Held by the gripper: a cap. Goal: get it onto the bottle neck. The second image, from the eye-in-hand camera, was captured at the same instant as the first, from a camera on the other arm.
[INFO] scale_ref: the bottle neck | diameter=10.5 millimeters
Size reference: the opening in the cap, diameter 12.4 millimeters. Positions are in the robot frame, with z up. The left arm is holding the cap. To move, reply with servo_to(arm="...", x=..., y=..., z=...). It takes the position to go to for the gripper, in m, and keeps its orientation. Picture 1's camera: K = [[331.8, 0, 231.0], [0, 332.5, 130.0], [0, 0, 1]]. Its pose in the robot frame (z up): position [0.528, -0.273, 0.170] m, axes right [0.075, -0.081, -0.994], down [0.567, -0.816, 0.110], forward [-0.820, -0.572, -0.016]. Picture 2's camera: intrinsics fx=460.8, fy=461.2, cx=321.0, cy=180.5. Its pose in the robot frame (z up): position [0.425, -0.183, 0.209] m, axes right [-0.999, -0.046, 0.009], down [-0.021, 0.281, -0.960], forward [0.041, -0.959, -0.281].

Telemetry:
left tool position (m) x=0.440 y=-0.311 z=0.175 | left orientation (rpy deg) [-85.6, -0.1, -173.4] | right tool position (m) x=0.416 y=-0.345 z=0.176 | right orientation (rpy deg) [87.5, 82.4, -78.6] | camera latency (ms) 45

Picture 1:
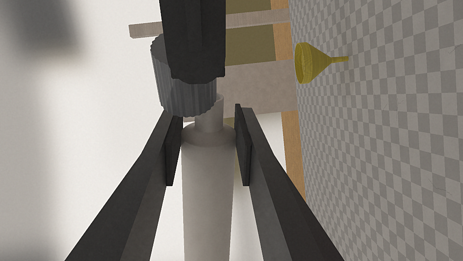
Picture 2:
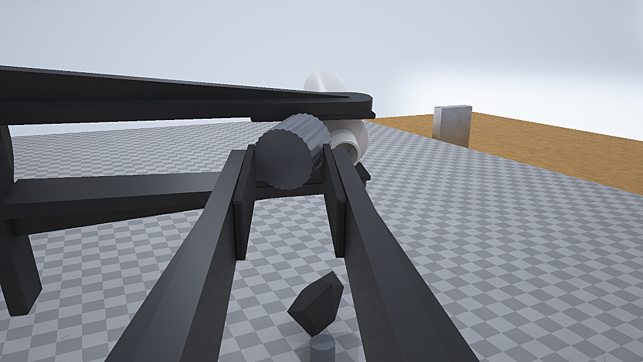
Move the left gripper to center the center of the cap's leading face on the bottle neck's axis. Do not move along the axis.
servo_to(arm="left", x=0.427, y=-0.313, z=0.168)
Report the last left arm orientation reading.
[-85.6, -0.1, -173.4]
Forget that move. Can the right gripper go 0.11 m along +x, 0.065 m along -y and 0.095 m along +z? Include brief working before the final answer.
Now at x=0.416 y=-0.345 z=0.176
Move by x=0.110 y=-0.065 z=0.095
x: 0.416 + 0.110 = 0.526
y: -0.345 - 0.065 = -0.410
z: 0.176 + 0.095 = 0.271
Answer: servo_to(arm="right", x=0.526, y=-0.410, z=0.271)
